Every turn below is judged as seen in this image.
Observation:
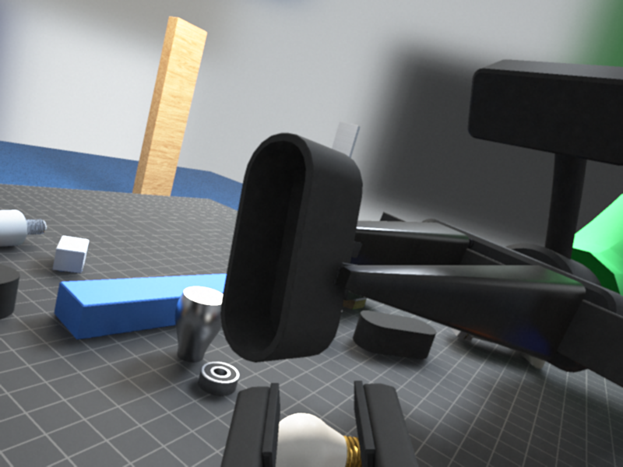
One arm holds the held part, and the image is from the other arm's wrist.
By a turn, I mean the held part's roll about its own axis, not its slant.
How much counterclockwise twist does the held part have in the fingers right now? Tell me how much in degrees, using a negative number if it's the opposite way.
14
